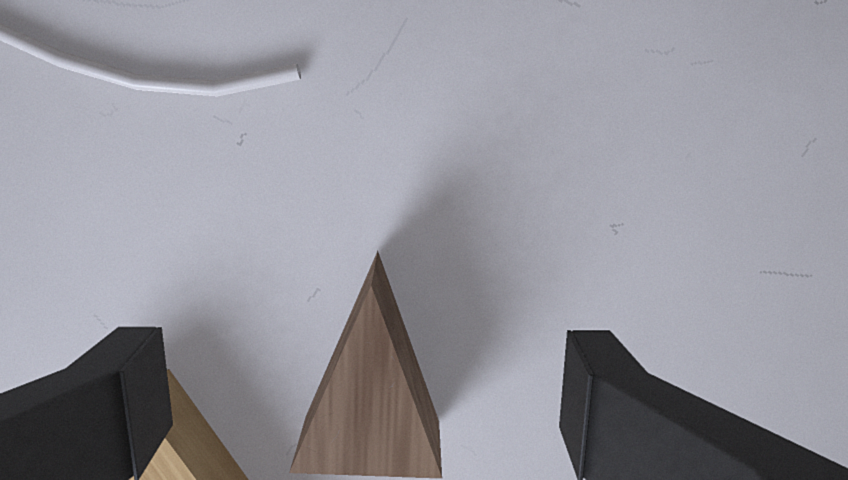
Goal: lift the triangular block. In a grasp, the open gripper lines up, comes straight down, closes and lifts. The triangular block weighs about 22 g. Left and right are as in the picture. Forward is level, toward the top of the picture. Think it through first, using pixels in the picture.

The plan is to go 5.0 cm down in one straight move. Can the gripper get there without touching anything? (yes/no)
Path of the gripper's tip: [365, 378] to [379, 287]
Height above the table: 6.8 cm to 1.8 cm
Nothing is in the way.
Answer: yes
